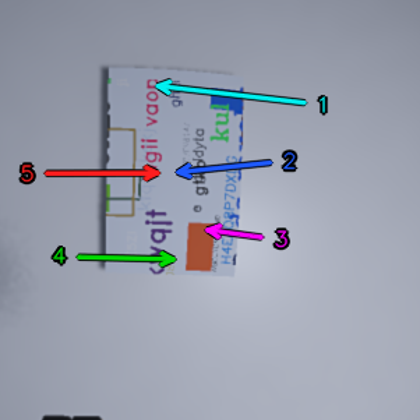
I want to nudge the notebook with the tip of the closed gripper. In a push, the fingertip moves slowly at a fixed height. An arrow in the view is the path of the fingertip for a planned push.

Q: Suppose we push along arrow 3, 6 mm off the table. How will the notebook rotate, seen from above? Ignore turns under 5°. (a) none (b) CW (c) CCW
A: b

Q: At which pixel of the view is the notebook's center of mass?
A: (174, 171)

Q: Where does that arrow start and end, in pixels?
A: From (261, 237) to (208, 229)
